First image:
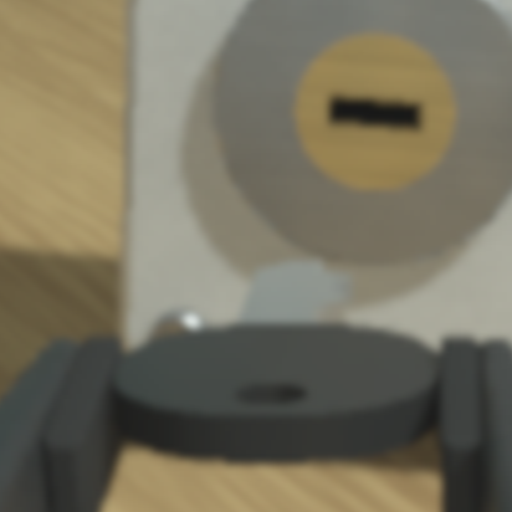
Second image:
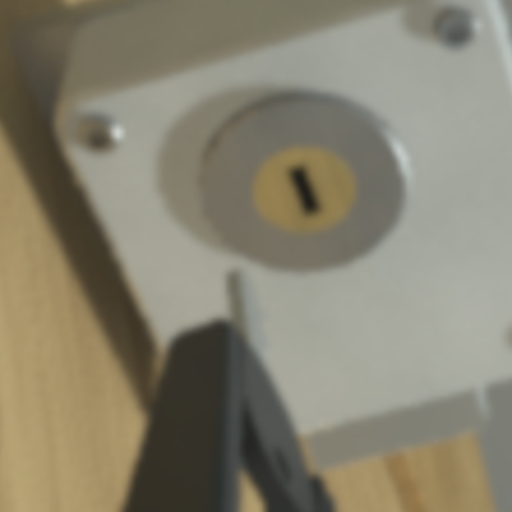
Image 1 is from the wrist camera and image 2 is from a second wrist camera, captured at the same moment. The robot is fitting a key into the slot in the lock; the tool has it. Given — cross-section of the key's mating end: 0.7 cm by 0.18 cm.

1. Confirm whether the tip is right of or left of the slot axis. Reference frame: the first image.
left
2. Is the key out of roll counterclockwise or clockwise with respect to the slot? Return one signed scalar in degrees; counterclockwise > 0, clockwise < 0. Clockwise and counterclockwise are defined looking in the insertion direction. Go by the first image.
5
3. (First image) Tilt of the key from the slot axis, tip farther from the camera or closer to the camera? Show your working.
Tip at (308, 272)
30 mm back along its center line: (276, 399)
If it were straight, that would be at (276, 445)
The difference has a component of 44.3 px closer to the camera
At about 16.02 px/mm, that's 44.3 / 16.02 = 2.8 mm
Its back end leans asin(2.8 / 30) = 5° that way, so its tip points farther from the camera
So: farther
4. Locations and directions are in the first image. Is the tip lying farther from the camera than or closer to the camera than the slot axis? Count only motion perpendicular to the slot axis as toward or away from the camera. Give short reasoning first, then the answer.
The first image: tip at (308, 272), slot at (375, 113)
The second image: tip at (242, 278), slot at (304, 190)
Let g be the gap along the axis, d the offset away from the first image's camera, and s the offset to the right in the first image
s ≈ -3.2 mm
In the first image it looks 11.8 mm out along the axis: 0.25 g + 0.97 d + 0.04 s = 11.8
In the second image it looks 9.9 mm out along the axis: 0.55 g + 0.17 d + 0.82 s = 9.9
Solving: g = 20.6 mm, d = 7.0 mm
So: farther
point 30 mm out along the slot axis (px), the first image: (362, 226)
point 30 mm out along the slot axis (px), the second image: (310, 337)
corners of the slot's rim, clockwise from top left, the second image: (285, 168), (304, 163), (322, 211), (304, 216)
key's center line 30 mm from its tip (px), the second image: (266, 446)
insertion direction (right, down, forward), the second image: [-0.03, -0.54, 0.84]
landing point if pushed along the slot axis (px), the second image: (243, 181)
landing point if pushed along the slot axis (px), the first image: (324, 189)
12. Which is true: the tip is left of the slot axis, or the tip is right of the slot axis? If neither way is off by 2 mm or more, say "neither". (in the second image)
left
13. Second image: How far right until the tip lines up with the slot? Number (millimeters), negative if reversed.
7.6
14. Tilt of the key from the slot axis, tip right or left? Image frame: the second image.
left
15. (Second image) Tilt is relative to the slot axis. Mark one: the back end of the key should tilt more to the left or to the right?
left
